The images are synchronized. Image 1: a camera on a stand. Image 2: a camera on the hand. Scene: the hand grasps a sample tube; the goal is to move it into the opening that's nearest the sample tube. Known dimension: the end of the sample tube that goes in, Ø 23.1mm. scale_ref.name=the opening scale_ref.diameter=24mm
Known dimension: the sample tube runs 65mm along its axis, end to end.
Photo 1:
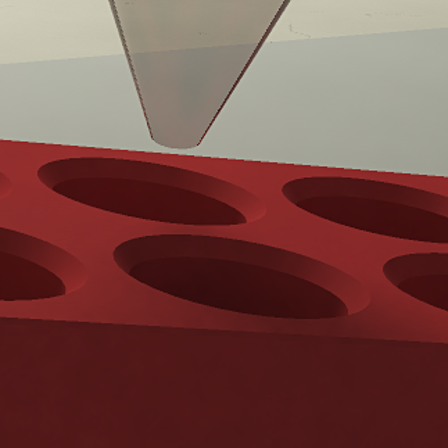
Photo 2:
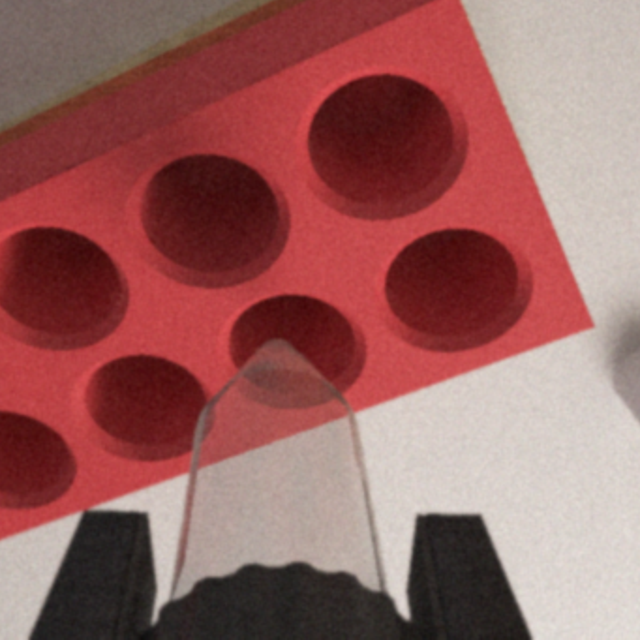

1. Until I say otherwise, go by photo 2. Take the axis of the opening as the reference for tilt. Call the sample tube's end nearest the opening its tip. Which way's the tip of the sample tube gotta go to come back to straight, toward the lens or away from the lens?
Toward
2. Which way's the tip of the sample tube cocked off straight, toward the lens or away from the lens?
Away
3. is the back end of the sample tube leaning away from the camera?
no
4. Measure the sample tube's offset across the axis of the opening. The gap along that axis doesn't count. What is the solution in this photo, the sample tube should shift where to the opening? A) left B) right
B
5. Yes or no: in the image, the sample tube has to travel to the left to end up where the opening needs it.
No
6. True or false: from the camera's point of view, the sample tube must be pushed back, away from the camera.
True
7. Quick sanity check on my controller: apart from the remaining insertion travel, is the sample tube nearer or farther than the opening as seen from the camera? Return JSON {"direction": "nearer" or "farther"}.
{"direction": "nearer"}
